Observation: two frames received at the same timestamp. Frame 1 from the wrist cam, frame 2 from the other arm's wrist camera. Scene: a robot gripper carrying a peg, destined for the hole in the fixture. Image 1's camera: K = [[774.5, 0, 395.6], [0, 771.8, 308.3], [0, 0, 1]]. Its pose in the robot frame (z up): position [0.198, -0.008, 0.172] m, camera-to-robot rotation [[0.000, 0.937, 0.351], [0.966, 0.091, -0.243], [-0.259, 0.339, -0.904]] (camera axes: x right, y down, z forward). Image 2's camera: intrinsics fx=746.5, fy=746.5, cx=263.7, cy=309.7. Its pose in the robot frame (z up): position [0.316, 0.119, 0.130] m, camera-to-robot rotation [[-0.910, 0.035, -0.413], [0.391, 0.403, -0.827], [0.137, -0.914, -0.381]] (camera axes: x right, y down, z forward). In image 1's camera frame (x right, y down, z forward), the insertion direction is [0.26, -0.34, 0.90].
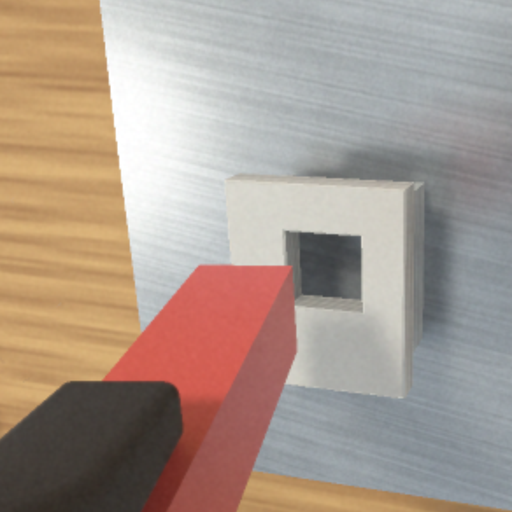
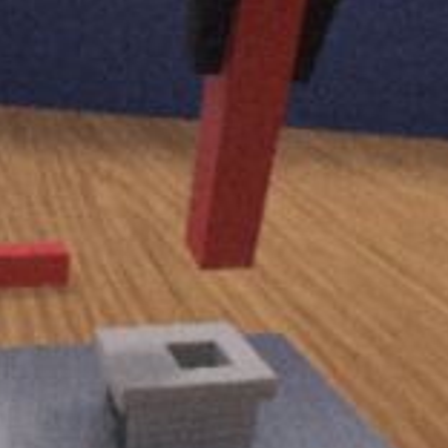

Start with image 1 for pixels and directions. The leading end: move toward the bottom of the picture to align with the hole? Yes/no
Yes
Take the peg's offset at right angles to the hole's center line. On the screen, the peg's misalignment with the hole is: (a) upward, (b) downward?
(a) upward
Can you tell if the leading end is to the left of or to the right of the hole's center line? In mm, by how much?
Left, 2.0 mm
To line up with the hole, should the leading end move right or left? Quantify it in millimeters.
Right, 2.0 mm
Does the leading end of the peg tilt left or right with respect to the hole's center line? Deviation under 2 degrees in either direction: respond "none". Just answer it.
Left
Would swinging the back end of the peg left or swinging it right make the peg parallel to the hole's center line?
Left
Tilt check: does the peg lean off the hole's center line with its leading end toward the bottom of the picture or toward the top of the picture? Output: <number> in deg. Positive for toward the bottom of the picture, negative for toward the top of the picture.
-2.6
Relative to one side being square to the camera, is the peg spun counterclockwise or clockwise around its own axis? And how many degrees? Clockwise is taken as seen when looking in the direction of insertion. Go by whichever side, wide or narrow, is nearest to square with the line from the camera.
Counterclockwise, 31.4 degrees
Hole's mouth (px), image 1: (323, 272)
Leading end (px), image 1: (249, 307)
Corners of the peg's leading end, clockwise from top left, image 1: (199, 264), (292, 265), (297, 349), (208, 348)
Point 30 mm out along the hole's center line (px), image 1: (260, 326)
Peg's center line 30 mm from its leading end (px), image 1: (197, 399)
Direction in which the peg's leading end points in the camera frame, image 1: [0.05, -0.39, 0.92]
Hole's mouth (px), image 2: (199, 353)
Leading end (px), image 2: (217, 255)
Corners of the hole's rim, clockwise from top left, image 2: (165, 343), (215, 340), (234, 364), (181, 368)
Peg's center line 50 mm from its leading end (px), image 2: (247, 77)
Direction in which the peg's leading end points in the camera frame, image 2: [-0.17, 0.81, 0.56]
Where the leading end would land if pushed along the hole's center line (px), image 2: (206, 350)
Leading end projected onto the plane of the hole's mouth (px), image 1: (313, 257)
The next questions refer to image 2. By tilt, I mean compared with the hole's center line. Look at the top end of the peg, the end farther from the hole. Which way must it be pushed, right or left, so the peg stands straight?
Left
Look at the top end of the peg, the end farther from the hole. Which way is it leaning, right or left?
Right
